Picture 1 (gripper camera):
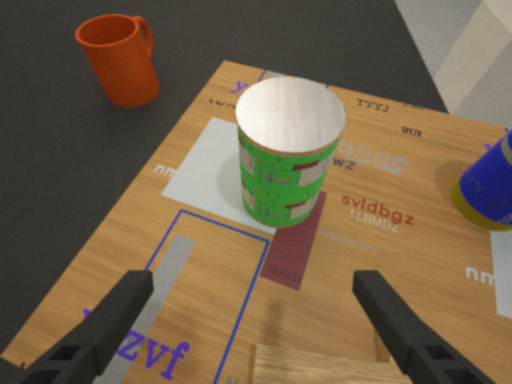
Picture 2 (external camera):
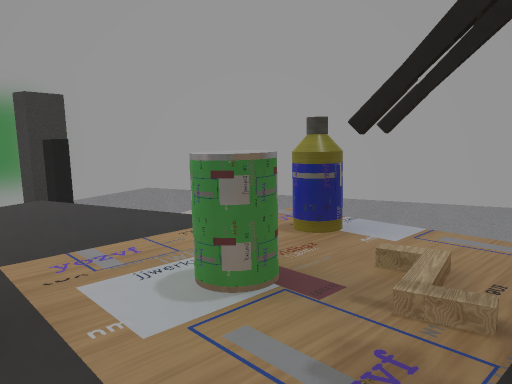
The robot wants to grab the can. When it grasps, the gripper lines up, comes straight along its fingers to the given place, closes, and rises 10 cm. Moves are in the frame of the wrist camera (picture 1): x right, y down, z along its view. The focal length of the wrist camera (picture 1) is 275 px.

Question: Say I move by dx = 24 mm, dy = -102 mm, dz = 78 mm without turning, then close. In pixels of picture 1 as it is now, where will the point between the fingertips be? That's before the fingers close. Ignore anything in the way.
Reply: [288, 95]

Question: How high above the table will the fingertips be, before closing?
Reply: 115 mm

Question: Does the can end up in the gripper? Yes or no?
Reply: No

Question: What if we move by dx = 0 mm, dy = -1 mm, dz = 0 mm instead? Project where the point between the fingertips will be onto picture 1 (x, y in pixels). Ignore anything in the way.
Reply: [253, 279]

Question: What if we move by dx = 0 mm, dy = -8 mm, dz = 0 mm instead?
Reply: [253, 261]

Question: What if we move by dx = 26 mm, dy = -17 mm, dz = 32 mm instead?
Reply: [303, 229]

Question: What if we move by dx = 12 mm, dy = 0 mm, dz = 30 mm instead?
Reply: [276, 261]

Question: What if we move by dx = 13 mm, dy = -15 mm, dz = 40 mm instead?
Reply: [278, 231]

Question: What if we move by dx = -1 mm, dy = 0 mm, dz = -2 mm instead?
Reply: [251, 282]

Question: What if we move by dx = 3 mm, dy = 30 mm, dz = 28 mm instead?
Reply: [260, 322]

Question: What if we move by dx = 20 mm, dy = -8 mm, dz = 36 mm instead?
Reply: [292, 243]
